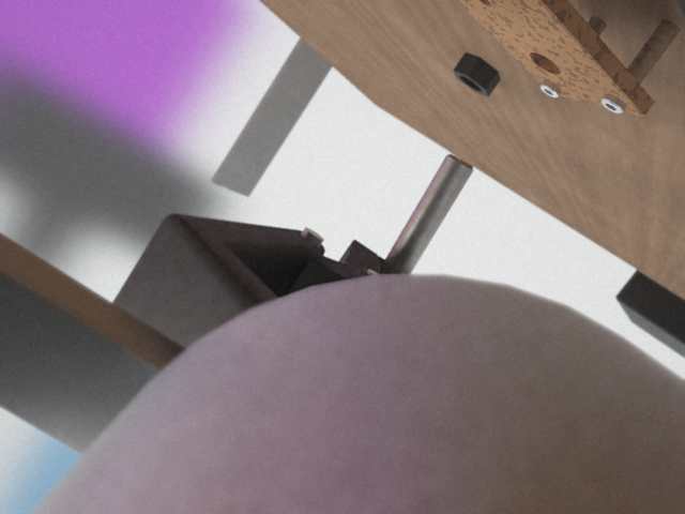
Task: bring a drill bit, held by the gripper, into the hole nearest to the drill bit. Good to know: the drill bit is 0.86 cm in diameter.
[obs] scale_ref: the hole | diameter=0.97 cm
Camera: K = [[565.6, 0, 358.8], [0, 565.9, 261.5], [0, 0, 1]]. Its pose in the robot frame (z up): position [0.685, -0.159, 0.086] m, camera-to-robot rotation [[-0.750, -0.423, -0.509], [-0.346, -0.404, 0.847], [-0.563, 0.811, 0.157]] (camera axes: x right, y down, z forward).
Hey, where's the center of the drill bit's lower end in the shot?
x=461, y=160
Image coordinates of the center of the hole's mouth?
x=545, y=63
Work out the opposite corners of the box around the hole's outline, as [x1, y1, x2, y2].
[529, 52, 560, 74]
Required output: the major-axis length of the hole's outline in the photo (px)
37
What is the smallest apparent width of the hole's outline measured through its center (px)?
11
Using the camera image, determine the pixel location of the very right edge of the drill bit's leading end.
x=472, y=166
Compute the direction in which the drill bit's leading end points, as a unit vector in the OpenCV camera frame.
[0.48, -0.84, -0.25]
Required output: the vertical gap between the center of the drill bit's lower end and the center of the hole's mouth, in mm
32.5
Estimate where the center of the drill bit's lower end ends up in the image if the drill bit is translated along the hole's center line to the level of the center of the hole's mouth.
x=534, y=56
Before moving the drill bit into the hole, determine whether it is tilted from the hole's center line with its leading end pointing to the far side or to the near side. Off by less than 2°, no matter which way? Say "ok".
near side
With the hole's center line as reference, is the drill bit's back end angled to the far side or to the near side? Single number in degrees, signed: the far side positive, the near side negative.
6
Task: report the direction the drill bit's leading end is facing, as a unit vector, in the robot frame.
[0.12, -0.04, -0.99]
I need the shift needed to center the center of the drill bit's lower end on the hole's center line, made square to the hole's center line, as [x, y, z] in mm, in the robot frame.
[-2.6, -2.1, 0.0]
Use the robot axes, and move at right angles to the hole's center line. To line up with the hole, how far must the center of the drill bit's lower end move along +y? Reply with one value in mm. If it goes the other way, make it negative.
-2.1
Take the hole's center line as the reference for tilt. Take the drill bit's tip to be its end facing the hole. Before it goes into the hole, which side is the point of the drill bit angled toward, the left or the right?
It's angled toward the left.
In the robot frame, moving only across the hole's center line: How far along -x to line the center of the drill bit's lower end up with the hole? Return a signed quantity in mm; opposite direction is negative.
2.6
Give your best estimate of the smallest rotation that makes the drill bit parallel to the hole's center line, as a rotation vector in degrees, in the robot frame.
[2, 7, 0]
